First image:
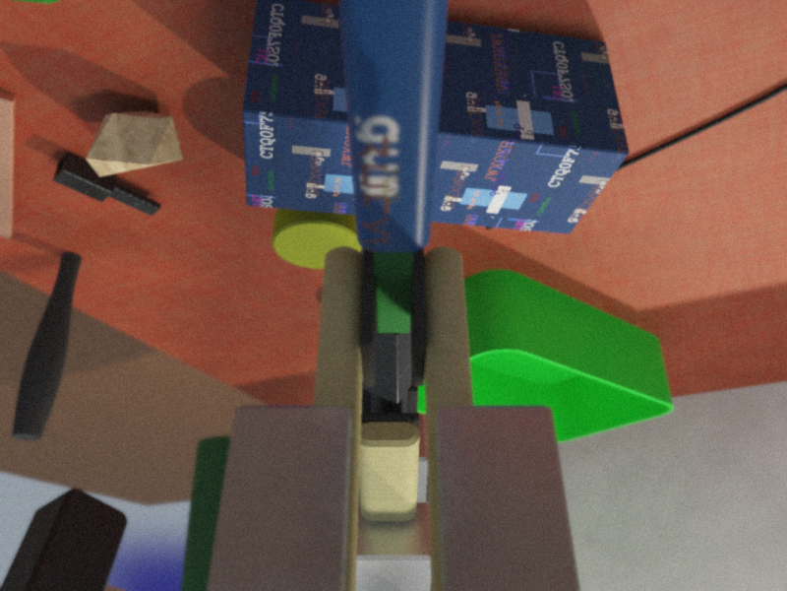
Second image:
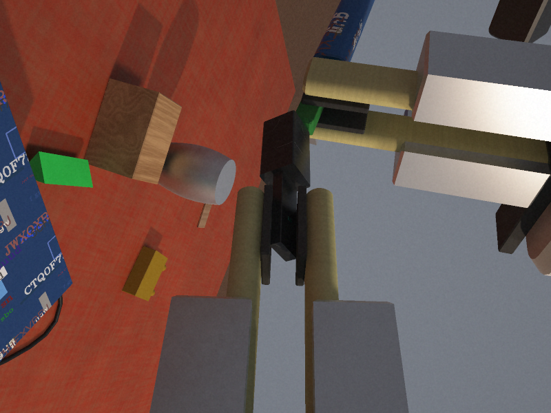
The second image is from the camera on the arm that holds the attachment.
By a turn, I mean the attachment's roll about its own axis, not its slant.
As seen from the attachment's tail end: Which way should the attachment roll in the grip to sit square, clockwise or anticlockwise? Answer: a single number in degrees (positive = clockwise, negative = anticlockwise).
29

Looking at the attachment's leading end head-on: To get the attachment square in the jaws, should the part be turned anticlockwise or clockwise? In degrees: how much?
Anticlockwise, 29 degrees

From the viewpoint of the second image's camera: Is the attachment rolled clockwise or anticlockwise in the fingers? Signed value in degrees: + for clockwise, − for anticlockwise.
-29

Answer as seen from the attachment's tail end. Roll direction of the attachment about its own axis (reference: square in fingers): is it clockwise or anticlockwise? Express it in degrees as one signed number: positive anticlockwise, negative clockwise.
29
